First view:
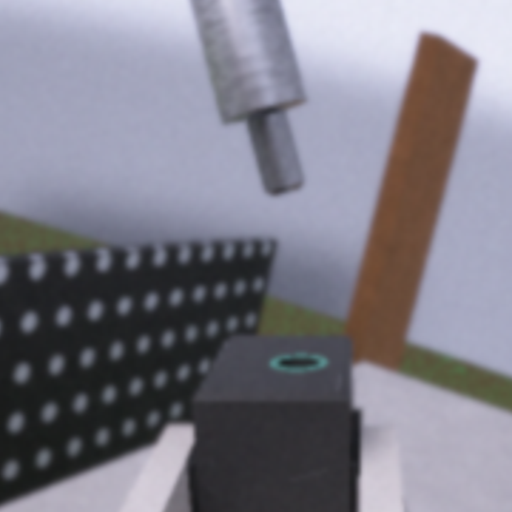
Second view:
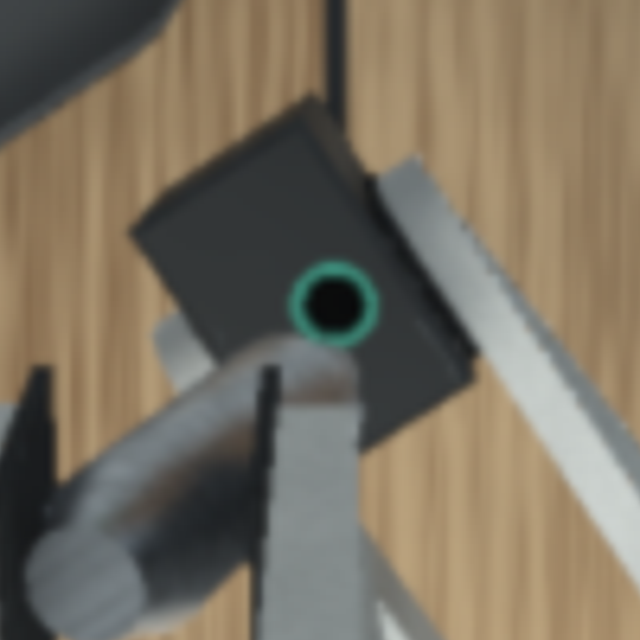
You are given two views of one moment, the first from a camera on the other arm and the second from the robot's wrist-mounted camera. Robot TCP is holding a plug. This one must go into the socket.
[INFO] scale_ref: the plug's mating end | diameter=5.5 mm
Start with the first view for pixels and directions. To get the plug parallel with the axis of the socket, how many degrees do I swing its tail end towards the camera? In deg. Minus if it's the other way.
7

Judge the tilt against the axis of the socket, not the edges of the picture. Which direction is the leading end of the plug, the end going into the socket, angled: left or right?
right

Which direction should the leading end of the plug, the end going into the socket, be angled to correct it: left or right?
left
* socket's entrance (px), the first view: (298, 362)
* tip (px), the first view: (286, 192)
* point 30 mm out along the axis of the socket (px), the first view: (295, 140)
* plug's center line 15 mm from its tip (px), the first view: (257, 82)
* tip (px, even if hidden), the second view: (328, 373)
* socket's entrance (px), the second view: (334, 305)
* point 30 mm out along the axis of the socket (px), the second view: (326, 366)
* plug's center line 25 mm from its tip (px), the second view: (227, 461)
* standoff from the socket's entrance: 23.3 mm
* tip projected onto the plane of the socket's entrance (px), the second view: (334, 325)
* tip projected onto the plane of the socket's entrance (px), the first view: (290, 365)
